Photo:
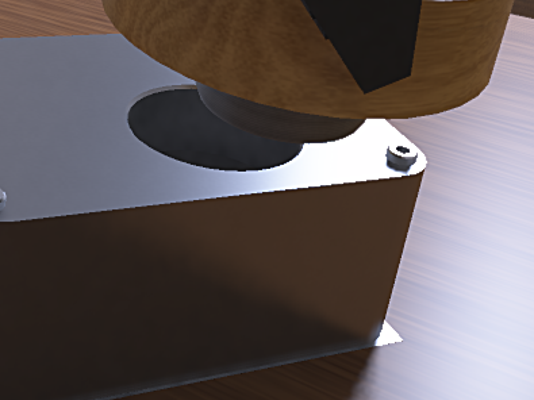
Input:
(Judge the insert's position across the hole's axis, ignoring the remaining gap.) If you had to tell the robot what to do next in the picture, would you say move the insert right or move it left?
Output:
I'd say move it left.

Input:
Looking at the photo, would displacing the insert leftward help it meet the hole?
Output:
Yes

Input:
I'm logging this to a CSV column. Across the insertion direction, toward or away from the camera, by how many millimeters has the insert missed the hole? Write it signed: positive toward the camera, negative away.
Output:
23.6

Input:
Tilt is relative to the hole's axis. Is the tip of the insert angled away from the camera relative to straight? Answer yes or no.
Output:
yes

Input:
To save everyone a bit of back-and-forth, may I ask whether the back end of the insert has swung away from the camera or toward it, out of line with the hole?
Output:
Toward
